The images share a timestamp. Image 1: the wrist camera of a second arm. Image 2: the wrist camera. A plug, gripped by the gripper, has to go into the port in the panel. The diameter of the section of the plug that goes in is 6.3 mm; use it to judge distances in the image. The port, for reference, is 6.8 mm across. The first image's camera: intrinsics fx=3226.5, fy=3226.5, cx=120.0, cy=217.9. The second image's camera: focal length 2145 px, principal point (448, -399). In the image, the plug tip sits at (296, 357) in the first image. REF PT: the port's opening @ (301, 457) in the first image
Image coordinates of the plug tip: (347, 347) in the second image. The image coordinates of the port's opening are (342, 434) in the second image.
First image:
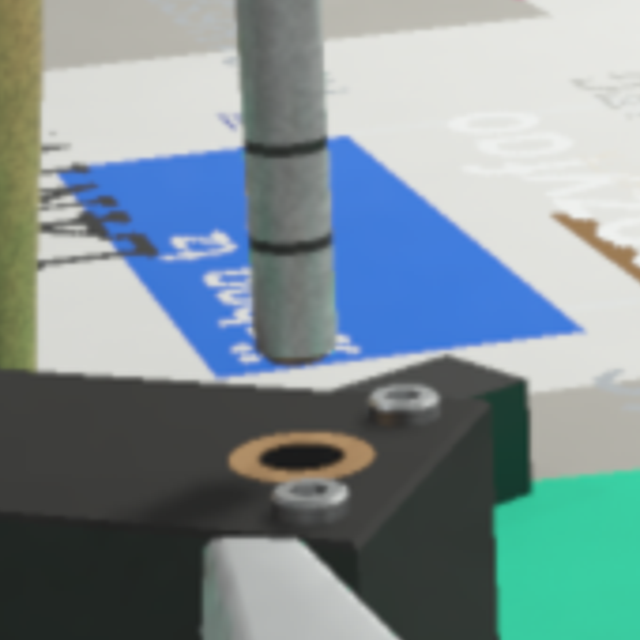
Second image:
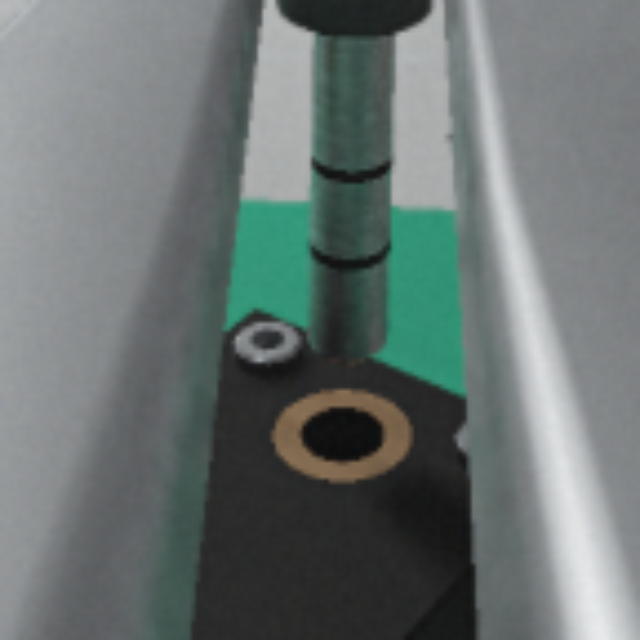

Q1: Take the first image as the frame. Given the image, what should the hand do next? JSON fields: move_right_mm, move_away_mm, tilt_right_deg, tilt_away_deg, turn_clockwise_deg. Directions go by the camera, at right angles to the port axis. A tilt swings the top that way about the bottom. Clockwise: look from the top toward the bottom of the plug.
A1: {"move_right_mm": 0.0, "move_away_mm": 0.2, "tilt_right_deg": 0, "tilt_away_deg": 0, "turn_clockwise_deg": 0}
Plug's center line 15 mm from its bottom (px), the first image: (286, 166)
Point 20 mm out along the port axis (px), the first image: (287, 205)
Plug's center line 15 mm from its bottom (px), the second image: (351, 178)
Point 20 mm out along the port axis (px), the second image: (347, 214)
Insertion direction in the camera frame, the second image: [-0.03, 0.96, 0.28]
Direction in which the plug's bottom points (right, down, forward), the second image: [-0.03, 0.96, 0.28]
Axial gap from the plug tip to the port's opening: 8 mm
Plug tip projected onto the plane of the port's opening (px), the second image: (345, 434)
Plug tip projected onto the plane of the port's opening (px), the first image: (301, 458)
